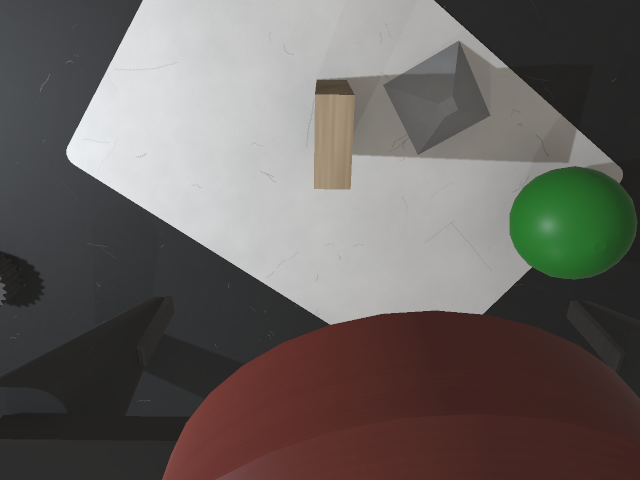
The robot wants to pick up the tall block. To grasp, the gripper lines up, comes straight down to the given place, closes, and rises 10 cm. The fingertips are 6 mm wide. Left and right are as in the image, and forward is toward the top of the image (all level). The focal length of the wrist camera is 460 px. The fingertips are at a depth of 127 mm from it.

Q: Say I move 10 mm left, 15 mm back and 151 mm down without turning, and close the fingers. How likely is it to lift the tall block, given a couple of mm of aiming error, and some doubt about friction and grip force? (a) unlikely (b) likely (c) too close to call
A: c
